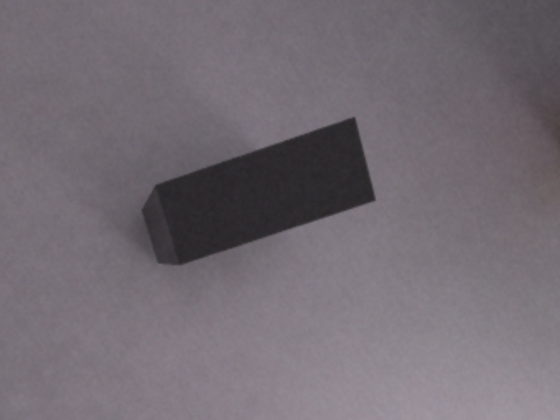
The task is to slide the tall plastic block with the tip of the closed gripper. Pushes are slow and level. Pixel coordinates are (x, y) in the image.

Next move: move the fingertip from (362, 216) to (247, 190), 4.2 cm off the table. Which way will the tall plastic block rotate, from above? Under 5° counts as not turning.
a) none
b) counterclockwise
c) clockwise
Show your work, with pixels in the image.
In the image, it goes mostly left.
The center of mass is at (234, 206). Projected to the push's height, it's at (229, 208).
The push's line passes above the center of mass.
Pushing left, above the center of mass, turns it counterclockwise.
Answer: b
